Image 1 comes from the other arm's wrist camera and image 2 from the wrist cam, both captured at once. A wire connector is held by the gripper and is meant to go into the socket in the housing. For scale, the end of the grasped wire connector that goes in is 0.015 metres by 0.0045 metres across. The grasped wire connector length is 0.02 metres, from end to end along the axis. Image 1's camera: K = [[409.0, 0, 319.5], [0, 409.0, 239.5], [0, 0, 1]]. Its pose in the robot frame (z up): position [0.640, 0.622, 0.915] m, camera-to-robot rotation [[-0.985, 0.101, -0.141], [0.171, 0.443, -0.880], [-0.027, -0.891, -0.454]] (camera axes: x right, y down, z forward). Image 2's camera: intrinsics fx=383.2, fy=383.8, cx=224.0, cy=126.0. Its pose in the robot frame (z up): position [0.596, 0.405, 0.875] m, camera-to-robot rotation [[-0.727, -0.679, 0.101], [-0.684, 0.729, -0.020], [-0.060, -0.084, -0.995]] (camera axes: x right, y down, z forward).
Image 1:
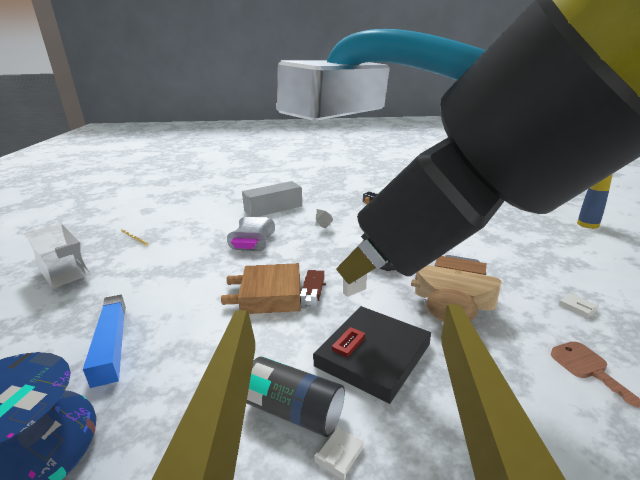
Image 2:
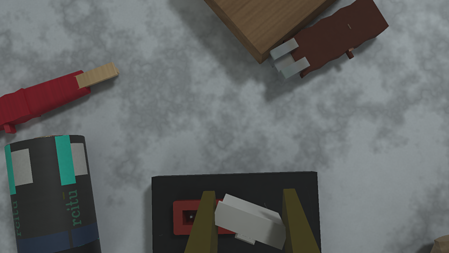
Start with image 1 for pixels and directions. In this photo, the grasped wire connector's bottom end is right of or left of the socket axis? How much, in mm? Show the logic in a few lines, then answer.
Leading end at [354, 291], socket at [348, 339]
Gap along the axis ≈ 25.3 mm
Pushed straight in, it lands at [354, 323]
Its miss has a component of 5.1 px right
Scale that way ≈ 1.57 px/mm
Offset = 5.1 / 1.57 = 3.2 mm
Final answer: Right, 3.2 mm
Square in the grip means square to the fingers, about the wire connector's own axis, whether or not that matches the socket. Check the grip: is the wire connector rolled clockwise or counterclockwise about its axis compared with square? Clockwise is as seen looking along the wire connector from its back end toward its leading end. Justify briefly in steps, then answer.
Across its leading end, its midline runs from [344, 295] to [363, 287]
Square in the fingers, that would run from [348, 297] to [360, 286]
So it's rolled about 22° clockwise
Final answer: Clockwise
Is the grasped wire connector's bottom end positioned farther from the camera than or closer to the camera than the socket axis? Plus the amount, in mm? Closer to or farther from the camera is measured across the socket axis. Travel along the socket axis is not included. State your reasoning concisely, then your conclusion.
Leading end at [354, 291], socket at [348, 339]
Gap along the axis ≈ 25.3 mm
Pushed straight in, it lands at [354, 323]
Its miss has a component of 15.8 px farther from the camera
Scale that way ≈ 1.02 px/mm
Offset = 15.8 / 1.02 = 15.5 mm
Final answer: Farther, 15.5 mm
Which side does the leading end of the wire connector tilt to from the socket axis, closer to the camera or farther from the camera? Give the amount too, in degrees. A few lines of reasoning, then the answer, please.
Leading end at [354, 291]
10 mm back along its center line: [355, 278]
If it were straight, that would be at [354, 278]
The difference has a component of 0.1 px closer to the camera
At about 0.87 px/mm, that's 0.1 / 0.87 = 0.1 mm
Its back end leans asin(0.1 / 10) = 1° that way, so its leading end points farther from the camera
Final answer: Farther, 1°
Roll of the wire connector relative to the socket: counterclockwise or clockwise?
Clockwise
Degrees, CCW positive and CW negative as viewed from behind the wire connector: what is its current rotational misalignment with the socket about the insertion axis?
-22°
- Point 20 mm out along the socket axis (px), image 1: [349, 313]
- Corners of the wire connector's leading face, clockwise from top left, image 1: [342, 293], [361, 286], [366, 289], [347, 297]
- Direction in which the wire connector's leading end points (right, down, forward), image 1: [0.00, 0.88, 0.47]
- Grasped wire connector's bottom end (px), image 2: [249, 210]
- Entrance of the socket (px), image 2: [205, 217]
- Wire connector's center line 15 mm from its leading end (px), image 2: [249, 221]
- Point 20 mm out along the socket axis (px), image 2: [197, 227]
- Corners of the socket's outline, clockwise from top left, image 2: [182, 210], [227, 209], [228, 224], [182, 225]
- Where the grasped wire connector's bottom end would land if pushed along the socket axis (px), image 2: [248, 200]
